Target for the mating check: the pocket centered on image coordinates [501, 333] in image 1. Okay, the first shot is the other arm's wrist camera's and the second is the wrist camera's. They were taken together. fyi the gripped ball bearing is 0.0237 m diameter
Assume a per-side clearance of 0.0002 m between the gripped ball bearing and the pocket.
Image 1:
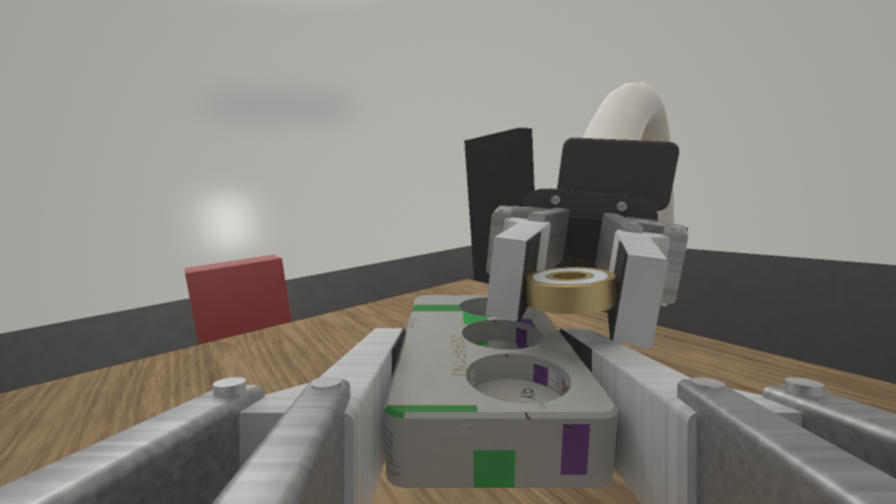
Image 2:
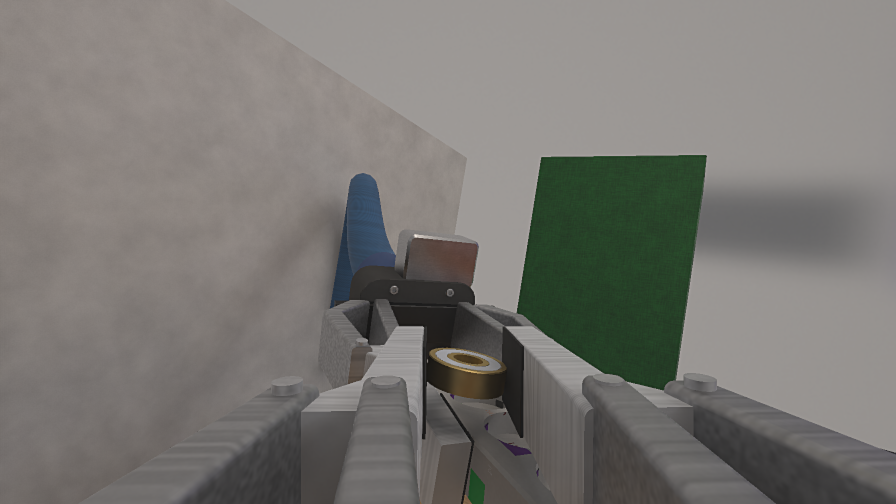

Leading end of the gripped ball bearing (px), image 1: (570,301)
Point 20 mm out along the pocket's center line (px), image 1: (503,267)
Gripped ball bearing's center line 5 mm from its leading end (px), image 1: (569,283)
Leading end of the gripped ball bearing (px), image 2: (463,383)
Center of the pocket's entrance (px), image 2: (523,428)
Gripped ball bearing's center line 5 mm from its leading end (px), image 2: (466,366)
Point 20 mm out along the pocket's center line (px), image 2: (529,362)
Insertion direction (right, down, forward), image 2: [-0.09, 1.00, 0.00]
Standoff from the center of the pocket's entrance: 1.2 cm
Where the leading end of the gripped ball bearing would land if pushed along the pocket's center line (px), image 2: (460,423)
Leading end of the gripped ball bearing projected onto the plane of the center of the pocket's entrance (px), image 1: (568,342)

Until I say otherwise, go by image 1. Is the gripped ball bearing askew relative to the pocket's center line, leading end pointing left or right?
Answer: Right

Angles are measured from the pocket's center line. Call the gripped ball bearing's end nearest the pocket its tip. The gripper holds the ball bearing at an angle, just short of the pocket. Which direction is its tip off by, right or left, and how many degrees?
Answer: Right, 5 degrees

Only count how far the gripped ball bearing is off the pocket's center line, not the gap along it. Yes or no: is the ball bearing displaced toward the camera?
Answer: Yes

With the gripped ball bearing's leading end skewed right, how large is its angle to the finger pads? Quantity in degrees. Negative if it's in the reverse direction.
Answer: 10

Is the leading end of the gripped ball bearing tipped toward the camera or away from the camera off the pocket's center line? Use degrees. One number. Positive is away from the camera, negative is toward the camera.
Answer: -1

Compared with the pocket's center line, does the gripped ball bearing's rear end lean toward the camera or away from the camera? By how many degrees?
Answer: 1 deg away
